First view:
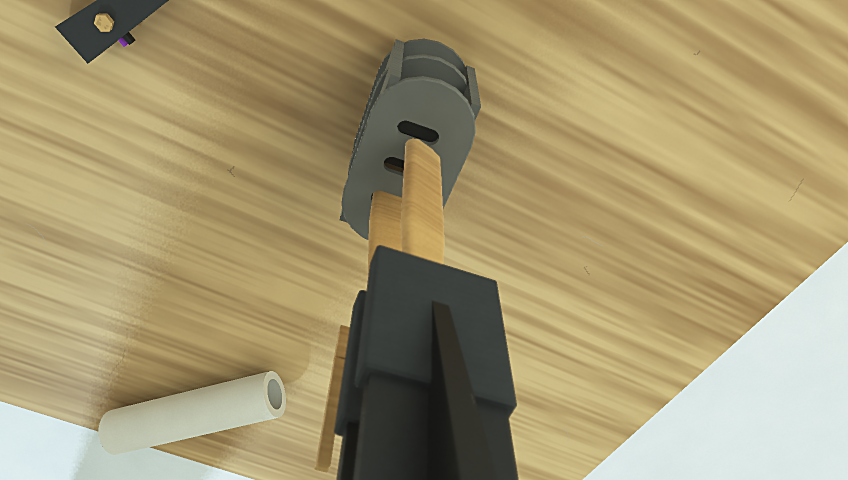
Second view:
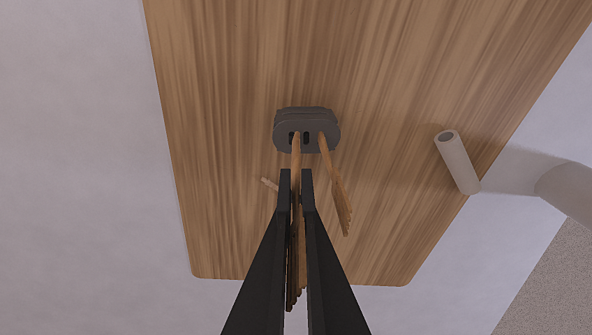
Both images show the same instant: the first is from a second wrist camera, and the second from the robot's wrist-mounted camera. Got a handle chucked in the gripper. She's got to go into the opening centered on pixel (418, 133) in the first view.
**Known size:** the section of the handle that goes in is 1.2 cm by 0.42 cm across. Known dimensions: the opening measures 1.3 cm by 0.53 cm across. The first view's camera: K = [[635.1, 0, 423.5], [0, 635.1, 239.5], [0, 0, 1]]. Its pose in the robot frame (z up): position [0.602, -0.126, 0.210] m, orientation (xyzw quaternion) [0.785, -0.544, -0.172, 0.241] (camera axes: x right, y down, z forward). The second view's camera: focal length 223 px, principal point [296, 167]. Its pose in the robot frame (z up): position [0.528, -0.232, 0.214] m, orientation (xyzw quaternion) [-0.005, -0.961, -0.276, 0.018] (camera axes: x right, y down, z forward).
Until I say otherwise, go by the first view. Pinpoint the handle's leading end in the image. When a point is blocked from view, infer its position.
[423, 147]
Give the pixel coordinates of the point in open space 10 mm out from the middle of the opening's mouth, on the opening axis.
[417, 148]
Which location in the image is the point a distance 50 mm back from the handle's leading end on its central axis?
[422, 235]
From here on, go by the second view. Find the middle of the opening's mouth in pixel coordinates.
[291, 138]
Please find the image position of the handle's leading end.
[295, 135]
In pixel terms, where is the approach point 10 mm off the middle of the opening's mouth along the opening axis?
[291, 143]
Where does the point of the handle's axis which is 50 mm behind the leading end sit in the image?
[295, 166]
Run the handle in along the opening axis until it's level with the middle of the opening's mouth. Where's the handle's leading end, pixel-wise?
[295, 135]
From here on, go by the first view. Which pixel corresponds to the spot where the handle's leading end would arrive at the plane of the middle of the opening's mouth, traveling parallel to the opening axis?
[423, 146]
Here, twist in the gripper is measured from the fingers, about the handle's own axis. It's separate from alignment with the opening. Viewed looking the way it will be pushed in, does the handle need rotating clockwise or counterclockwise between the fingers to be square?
counterclockwise
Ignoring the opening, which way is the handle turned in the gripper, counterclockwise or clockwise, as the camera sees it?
It's turned clockwise in the gripper.
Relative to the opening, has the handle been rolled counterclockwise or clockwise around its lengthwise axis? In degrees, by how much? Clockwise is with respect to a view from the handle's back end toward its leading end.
Clockwise, 18°
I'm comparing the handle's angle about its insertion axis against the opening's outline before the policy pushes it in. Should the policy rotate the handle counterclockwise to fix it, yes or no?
Yes.
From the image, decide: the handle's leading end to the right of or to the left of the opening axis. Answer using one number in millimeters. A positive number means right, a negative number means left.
1.6
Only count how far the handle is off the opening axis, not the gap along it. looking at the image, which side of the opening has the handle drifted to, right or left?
right
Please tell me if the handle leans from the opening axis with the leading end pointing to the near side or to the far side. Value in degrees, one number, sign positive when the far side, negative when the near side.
2
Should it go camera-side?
Yes.
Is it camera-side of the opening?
No.
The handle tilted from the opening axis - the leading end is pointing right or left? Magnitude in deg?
0°
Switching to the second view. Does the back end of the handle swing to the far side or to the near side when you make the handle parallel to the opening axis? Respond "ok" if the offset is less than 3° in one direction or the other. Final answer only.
ok
